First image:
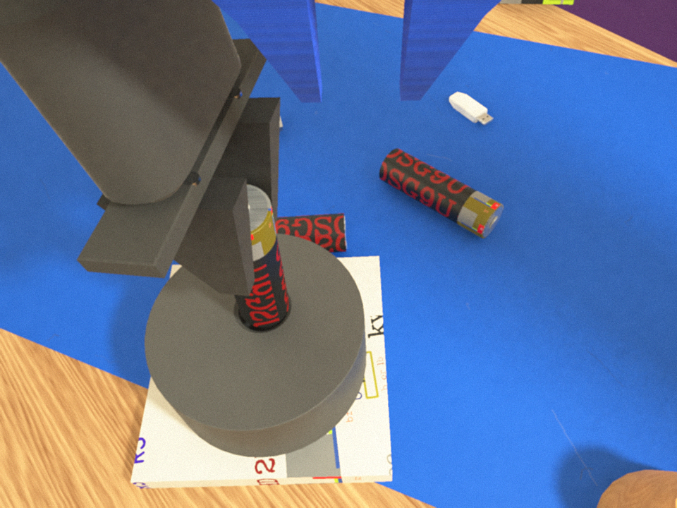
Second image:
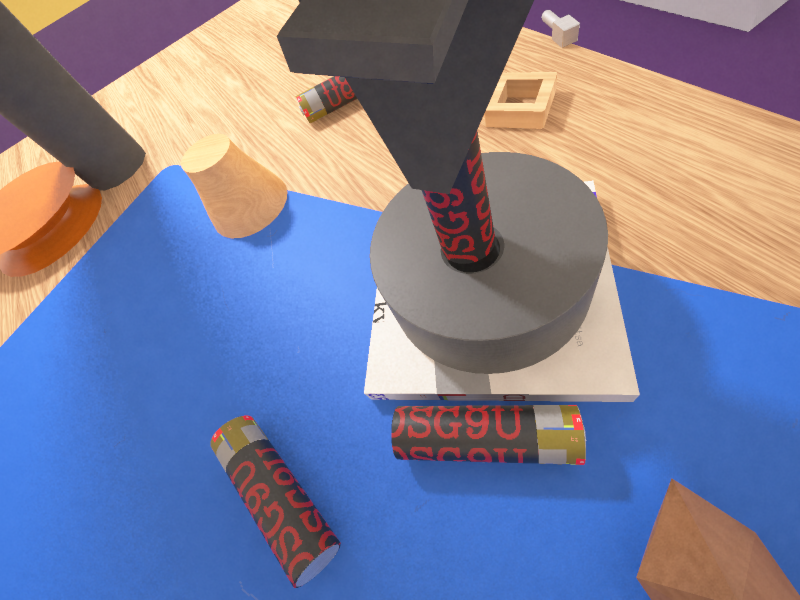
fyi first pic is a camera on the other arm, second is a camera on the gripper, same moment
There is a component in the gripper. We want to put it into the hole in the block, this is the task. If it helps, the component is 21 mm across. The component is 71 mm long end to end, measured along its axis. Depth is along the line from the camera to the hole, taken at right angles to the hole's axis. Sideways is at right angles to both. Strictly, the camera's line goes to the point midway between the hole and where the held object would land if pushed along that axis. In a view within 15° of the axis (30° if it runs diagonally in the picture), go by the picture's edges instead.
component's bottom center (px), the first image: [264, 304]
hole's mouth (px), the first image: [262, 306]
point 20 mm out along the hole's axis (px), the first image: [254, 282]
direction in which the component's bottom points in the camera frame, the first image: [0.00, 0.52, 0.86]
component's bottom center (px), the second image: [468, 243]
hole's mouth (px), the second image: [471, 247]
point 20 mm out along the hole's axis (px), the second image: [465, 213]
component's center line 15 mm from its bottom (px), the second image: [461, 215]
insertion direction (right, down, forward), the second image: [0.26, 0.48, 0.84]
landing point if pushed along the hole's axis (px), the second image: [468, 246]
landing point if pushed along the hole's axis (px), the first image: [265, 307]
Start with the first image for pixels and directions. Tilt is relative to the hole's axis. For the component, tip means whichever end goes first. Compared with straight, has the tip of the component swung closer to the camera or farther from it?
farther
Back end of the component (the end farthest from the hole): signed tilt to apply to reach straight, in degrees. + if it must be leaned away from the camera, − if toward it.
5°
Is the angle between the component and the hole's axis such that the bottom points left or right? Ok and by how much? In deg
1° left
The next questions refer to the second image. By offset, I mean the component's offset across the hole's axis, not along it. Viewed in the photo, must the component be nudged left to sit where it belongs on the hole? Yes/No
No
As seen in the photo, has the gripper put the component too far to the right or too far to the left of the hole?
It has put it too far to the left.
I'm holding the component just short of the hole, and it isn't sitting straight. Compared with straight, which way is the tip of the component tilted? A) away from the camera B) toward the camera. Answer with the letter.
B
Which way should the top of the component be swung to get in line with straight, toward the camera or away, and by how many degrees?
Toward the camera, 5°
